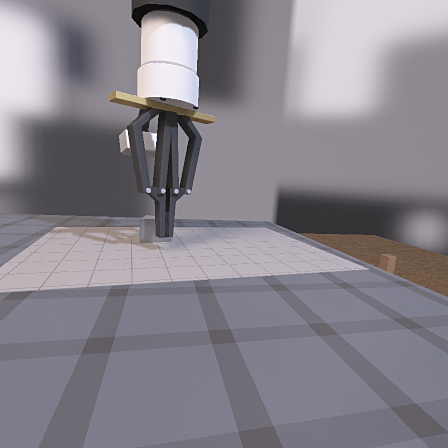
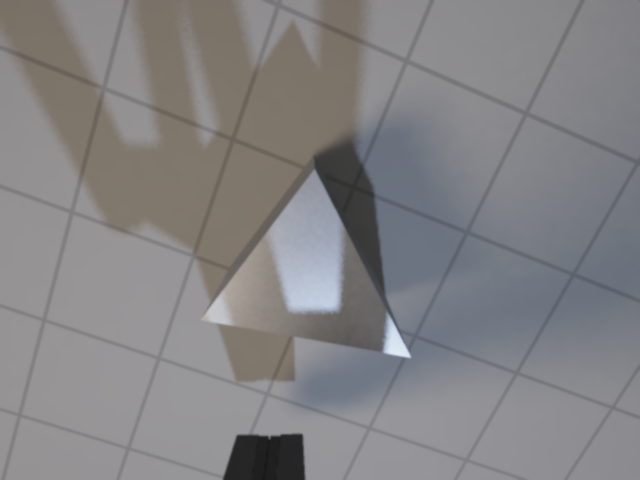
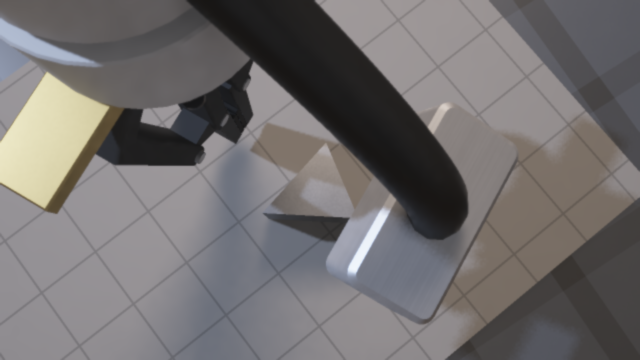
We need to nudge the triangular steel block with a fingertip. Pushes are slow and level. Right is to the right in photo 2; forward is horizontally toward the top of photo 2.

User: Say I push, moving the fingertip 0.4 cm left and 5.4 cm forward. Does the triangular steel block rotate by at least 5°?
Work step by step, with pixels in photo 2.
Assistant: The push goes from (270, 453) to (240, 218).
In photo 2, it goes mostly up.
The center of mass is at (310, 260).
The push's line passes left of the center of mass.
Pushing up, left of the center of mass, turns it clockwise.
Answer: Yes

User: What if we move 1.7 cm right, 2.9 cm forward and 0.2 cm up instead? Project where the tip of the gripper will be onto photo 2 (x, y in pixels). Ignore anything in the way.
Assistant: (349, 340)
